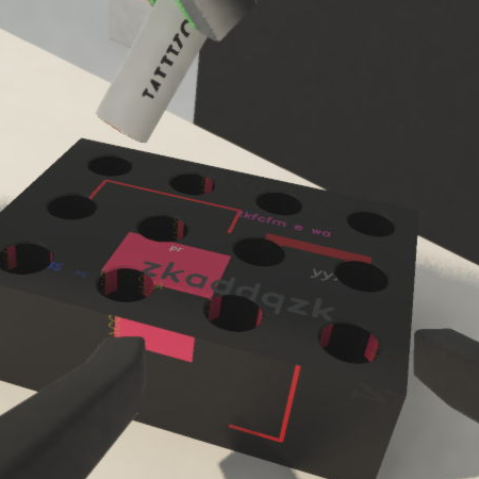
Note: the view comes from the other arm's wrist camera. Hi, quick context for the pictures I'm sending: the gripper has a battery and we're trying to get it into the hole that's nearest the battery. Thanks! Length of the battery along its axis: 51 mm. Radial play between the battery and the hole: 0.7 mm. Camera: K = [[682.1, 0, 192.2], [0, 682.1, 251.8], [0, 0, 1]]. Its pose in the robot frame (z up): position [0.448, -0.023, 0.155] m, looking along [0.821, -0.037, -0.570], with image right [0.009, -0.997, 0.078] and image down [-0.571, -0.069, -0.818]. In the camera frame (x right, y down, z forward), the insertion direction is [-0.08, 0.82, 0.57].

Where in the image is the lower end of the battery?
(120, 129)
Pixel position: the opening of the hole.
(125, 283)
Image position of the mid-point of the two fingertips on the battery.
(193, 0)
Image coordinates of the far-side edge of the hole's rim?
(126, 266)
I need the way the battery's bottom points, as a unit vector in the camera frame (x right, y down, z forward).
[-0.51, 0.84, 0.21]
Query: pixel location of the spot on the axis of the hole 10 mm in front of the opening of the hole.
(126, 253)
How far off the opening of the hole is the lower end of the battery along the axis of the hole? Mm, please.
46.0 mm
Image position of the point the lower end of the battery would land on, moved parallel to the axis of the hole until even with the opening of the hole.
(117, 279)
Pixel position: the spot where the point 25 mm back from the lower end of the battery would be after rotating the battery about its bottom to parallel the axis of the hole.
(122, 25)
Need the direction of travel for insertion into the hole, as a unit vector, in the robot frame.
[0.00, 0.00, -1.00]
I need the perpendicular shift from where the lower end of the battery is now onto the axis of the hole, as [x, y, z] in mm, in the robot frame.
[-1.4, -2.4, 0.0]
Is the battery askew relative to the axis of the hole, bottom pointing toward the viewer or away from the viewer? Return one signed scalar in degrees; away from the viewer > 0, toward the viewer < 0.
-18
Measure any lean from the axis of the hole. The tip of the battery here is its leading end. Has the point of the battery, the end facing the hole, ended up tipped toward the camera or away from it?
Toward the camera
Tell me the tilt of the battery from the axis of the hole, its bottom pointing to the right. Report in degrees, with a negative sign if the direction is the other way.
-28
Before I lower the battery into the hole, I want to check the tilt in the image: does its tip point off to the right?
No
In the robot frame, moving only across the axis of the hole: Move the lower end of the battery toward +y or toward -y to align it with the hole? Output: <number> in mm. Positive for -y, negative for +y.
2.4
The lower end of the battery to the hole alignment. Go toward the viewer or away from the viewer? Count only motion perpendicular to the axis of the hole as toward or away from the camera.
Toward
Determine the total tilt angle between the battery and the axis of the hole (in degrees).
33 degrees
